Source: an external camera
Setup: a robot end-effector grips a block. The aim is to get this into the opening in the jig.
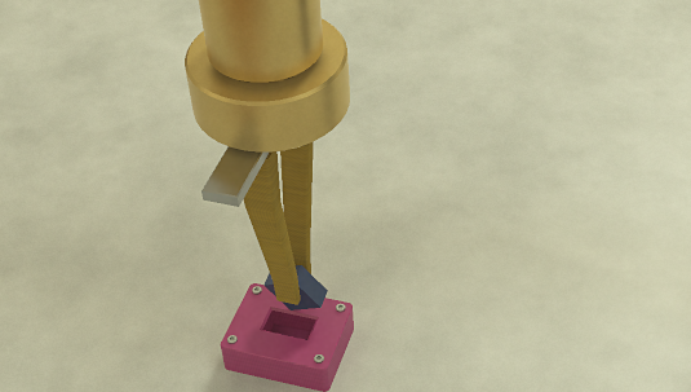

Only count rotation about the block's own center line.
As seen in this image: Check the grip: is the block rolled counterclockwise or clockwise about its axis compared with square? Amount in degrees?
6.9° clockwise
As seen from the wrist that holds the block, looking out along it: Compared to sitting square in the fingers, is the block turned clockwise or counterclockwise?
clockwise
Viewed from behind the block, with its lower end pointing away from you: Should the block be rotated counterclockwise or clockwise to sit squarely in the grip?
counterclockwise
